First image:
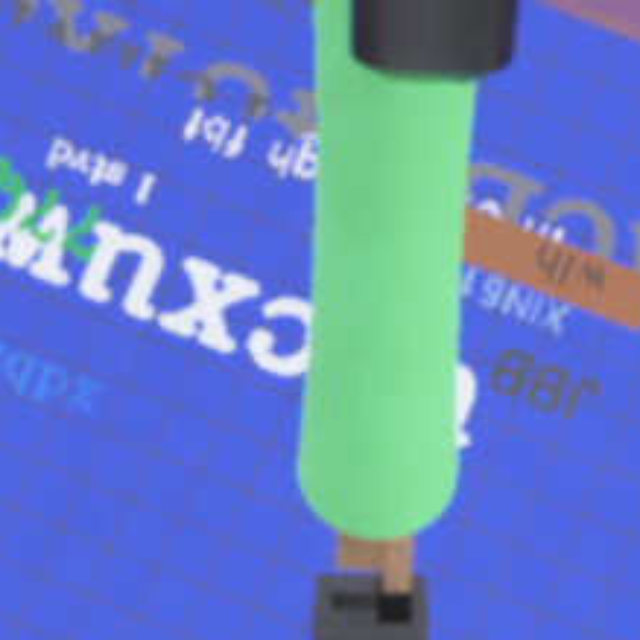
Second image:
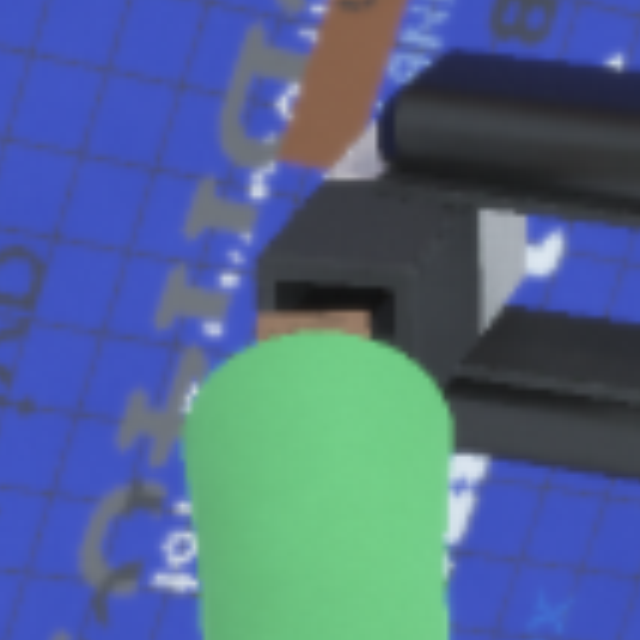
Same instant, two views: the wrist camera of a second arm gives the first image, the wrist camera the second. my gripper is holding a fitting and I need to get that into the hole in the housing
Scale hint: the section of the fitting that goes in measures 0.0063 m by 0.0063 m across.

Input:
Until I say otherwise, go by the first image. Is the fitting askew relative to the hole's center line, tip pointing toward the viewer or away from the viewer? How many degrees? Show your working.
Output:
If it were straight, the fitting would be seen about 58° from end-on
It's seen about 40° from end-on
Its tail end leans 58 - 40 = 18° toward the viewer, so its tip points away from the viewer
Final answer: 18 degrees away

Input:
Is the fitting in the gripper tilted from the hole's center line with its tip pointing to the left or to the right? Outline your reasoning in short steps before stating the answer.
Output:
Tip at [372, 563]
30 mm back along its center line: [385, 302]
If it were straight, that would be at [372, 230]
The difference has a component of 12.4 px to the right
At about 13.34 px/mm, that's 12.4 / 13.34 = 0.9 mm
Its tail end leans asin(0.9 / 30) = 2° that way, so its tip points to the left
Final answer: left

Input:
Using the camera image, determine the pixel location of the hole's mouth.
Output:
[370, 600]

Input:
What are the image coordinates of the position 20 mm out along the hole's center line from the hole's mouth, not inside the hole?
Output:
[370, 392]

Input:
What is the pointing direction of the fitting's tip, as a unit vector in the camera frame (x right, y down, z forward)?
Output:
[-0.03, 0.59, 0.81]

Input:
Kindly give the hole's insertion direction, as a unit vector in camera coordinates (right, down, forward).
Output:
[0.00, 0.82, 0.58]

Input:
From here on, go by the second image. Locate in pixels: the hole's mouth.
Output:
[336, 341]

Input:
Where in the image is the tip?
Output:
[314, 363]

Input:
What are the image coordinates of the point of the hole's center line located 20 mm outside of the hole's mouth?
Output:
[224, 482]

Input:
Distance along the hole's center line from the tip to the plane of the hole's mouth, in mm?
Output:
3.7 mm

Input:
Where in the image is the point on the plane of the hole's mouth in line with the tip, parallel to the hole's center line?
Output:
[333, 338]

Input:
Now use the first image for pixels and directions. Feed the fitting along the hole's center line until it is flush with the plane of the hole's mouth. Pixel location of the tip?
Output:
[372, 600]
